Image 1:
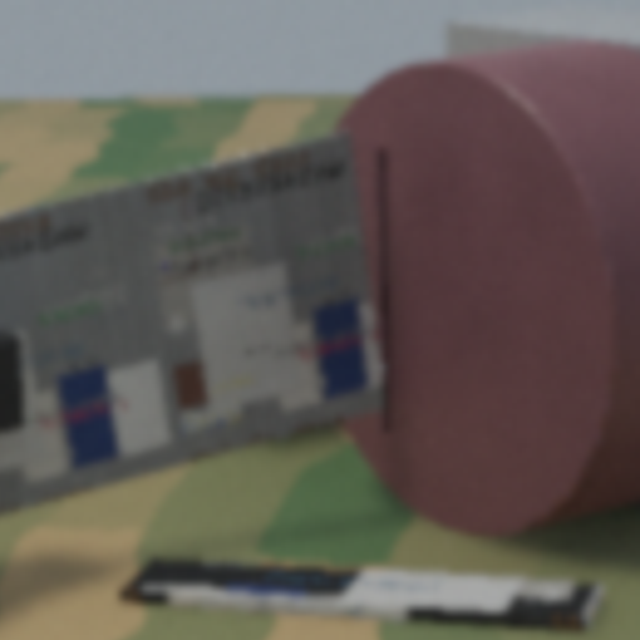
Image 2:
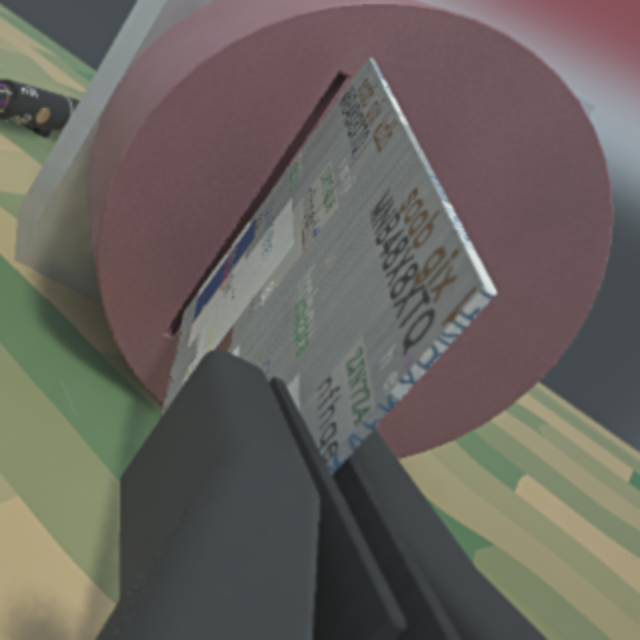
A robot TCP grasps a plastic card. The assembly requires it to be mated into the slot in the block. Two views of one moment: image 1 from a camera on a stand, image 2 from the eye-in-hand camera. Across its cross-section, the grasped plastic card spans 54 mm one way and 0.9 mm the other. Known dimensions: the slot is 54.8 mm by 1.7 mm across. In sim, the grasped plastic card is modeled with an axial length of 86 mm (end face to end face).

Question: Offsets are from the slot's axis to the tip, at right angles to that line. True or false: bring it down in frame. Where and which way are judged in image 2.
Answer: True
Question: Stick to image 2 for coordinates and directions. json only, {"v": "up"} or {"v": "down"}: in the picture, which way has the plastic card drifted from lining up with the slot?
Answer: {"v": "up"}
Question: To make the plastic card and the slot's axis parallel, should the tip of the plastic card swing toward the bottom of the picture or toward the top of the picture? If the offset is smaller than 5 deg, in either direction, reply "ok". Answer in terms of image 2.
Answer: ok
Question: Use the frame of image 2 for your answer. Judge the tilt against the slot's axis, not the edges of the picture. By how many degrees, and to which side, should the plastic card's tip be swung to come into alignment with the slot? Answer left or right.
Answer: 14 degrees, left
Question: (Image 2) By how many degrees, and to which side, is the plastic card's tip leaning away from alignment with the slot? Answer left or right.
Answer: 14 degrees, right
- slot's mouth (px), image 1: (383,295)
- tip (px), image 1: (367,271)
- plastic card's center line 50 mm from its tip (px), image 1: (122,335)
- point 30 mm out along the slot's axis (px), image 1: (255,320)
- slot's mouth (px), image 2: (252,212)
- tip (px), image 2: (272,194)
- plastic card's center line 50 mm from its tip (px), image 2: (268,332)
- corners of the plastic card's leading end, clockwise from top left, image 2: (363,64), (368,66), (192,308), (188,305)
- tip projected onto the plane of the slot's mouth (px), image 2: (267,187)
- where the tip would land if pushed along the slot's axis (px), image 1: (382,269)
